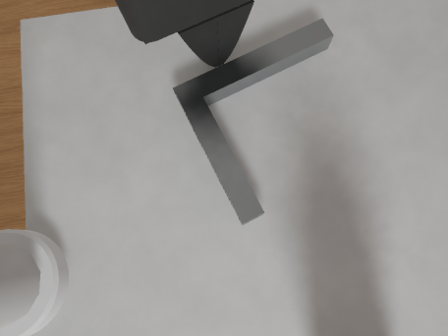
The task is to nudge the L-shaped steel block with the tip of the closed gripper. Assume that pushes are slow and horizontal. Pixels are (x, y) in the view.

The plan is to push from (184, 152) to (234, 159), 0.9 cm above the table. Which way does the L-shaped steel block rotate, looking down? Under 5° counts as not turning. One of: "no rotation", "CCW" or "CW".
CCW

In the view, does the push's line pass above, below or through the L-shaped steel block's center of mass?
Below it

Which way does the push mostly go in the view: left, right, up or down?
right
